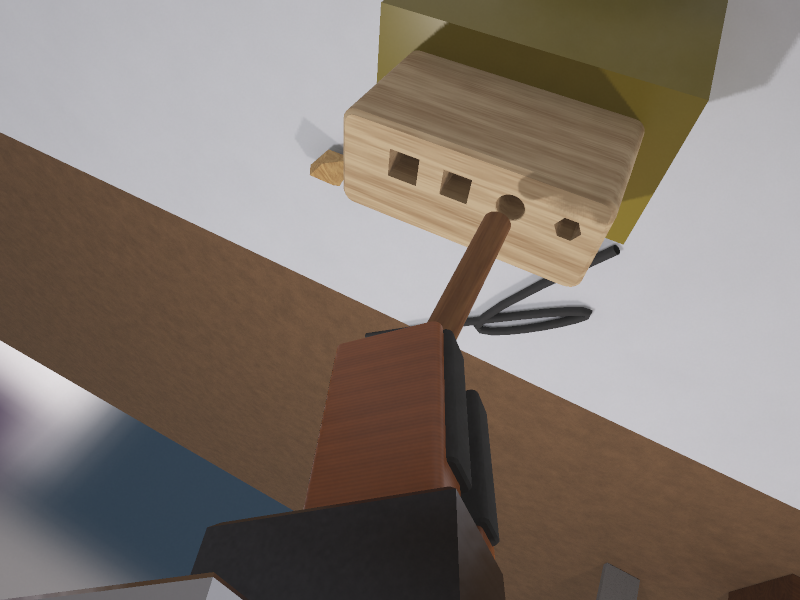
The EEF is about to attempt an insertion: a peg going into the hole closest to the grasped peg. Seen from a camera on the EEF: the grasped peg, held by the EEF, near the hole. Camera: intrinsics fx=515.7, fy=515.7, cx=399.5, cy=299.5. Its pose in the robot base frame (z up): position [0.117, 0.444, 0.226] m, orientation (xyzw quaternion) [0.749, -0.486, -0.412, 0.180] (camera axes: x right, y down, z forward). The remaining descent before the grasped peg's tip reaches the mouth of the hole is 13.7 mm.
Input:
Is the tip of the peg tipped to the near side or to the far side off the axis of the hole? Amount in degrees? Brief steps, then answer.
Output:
Tip at (497,223)
30 mm back along its center line: (455,303)
If it were straight, that would be at (453,299)
The difference has a component of 2.7 px to the far side
At about 2.78 px/mm, that's 2.7 / 2.78 = 1.0 mm
Its back end leans asin(1.0 / 30) = 2° that way, so its tip points to the near side
Final answer: Near side, 2°
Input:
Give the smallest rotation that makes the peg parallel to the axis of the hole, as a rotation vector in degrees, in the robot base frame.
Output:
[-2, 2, 0]
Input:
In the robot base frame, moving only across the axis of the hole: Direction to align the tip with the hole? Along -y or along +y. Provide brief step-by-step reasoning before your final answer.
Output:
Move right ≈ 1.0 mm, along [-0.05, -1.00, 0.00]
Move to the far side ≈ 4.6 mm, along [-1.00, 0.05, 0.00]
y: 1.0 × -1.0 + 4.6 × 0.05 = -0.8 mm
Final answer: -y
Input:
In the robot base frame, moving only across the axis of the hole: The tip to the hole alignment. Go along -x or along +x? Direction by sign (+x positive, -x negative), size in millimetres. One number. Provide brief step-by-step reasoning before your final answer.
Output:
Move right ≈ 1.0 mm, along [-0.05, -1.00, 0.00]
Move to the far side ≈ 4.6 mm, along [-1.00, 0.05, 0.00]
x: 1.0 × -0.05 + 4.6 × -1.0 = -4.6 mm
Final answer: -4.6
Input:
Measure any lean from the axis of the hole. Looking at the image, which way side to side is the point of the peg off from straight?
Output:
Left
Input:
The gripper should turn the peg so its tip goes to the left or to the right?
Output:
So the tip goes to the right.
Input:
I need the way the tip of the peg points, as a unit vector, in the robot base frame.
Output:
[0.03, 0.03, -1.00]
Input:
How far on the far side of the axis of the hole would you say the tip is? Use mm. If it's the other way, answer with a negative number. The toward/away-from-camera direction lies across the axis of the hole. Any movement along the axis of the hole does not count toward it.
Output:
-4.6
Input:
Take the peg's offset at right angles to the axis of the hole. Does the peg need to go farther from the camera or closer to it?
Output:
Farther from the camera, by 4.6 mm.
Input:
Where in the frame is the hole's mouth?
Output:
(509,207)
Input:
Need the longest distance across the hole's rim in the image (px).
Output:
30 px
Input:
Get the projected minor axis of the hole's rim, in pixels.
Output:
24 px
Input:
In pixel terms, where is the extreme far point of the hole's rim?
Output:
(504,218)
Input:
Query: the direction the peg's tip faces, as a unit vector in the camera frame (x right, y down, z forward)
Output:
[0.42, -0.70, 0.57]
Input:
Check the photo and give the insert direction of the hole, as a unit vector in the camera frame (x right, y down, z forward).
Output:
[0.44, -0.67, 0.60]
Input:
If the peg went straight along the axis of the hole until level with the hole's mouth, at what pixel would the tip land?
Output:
(513,194)
